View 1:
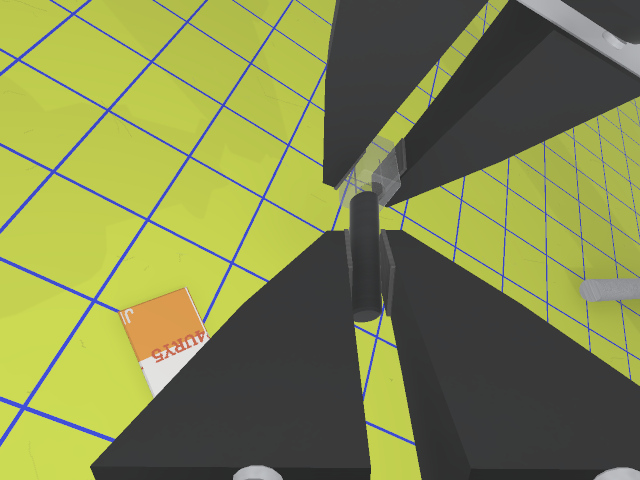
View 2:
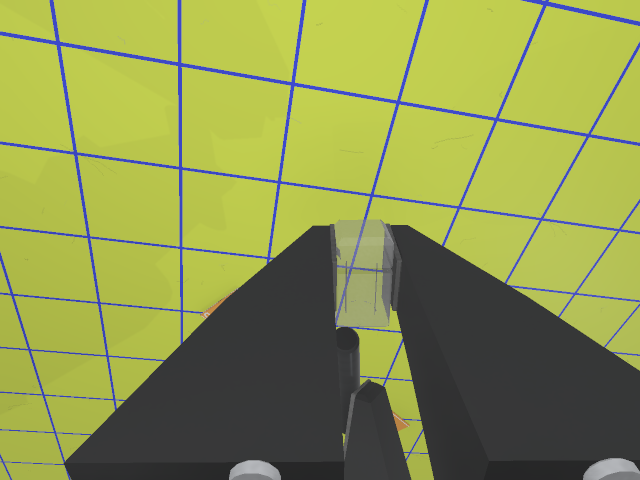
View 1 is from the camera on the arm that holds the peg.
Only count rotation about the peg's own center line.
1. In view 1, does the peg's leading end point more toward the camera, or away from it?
Away

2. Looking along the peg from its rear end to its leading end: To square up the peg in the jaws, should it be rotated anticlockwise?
Yes
